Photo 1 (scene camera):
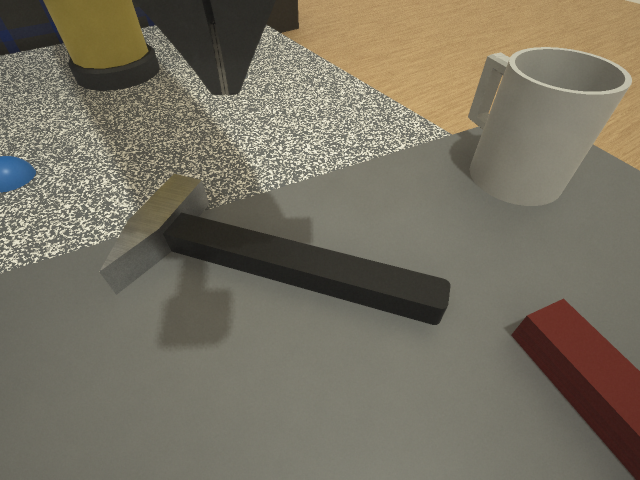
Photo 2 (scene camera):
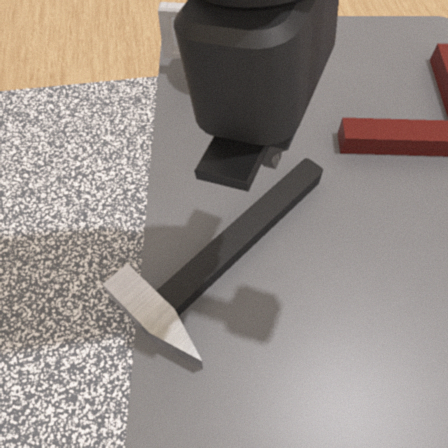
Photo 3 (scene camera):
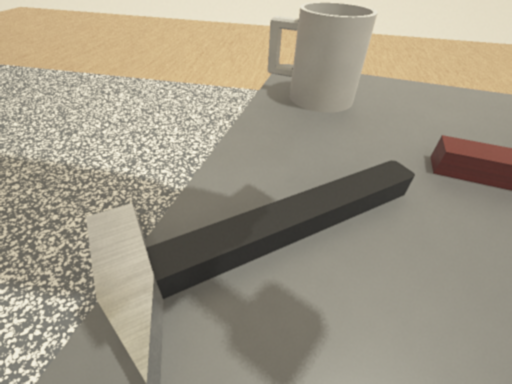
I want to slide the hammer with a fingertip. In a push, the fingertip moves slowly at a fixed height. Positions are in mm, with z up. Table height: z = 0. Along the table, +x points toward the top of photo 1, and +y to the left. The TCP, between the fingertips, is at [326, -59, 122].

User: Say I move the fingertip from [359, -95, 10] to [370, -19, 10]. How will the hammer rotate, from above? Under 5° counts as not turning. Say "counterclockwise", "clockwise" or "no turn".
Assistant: clockwise
